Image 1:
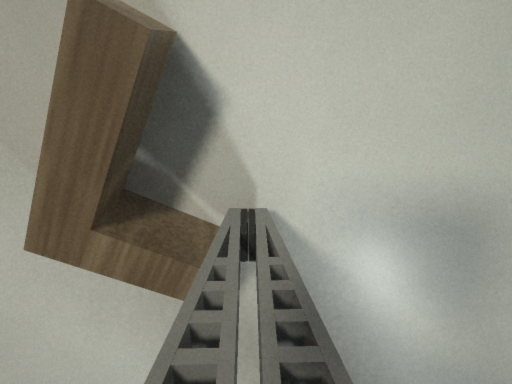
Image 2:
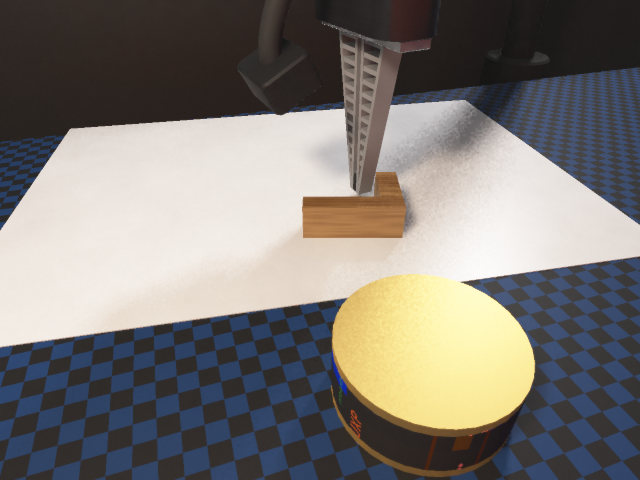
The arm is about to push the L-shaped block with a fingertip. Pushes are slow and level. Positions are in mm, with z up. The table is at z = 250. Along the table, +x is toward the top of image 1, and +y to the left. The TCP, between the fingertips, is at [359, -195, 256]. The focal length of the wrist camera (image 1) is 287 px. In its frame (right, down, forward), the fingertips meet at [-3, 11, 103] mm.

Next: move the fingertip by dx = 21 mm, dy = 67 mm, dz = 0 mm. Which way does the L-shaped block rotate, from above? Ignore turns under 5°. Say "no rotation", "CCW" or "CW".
CW

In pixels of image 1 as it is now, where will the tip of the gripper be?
[37, 169]

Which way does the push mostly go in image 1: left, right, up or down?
left

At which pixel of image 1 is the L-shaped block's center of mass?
[121, 182]
